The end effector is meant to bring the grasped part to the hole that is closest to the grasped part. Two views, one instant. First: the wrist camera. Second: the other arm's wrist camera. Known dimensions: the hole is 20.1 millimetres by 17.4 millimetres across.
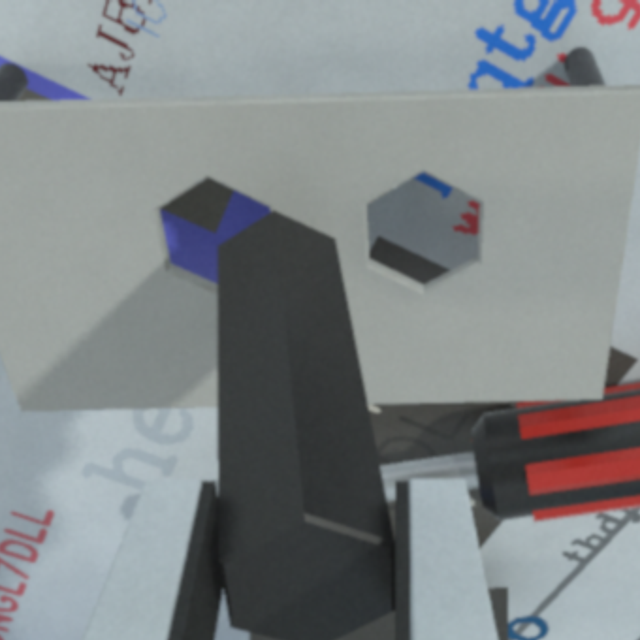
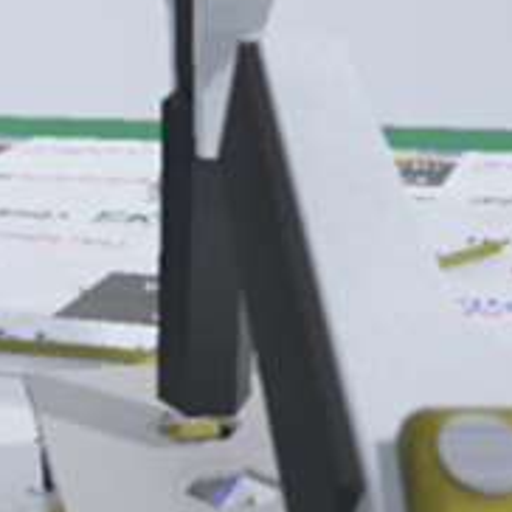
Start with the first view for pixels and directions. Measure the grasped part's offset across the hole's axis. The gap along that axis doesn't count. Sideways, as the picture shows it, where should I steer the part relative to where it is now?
Further left
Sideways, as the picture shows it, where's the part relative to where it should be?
Too far right
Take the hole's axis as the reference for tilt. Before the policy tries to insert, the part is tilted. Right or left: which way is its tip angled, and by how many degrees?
Left, 7.1 degrees
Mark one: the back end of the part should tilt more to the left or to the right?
left
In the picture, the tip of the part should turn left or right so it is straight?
right
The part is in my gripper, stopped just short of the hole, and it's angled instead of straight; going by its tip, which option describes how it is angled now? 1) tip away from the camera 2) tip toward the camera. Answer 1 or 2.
1
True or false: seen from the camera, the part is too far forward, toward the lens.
True
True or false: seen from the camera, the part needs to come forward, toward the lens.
False
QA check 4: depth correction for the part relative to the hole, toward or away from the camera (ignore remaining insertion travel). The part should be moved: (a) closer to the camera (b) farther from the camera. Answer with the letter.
b
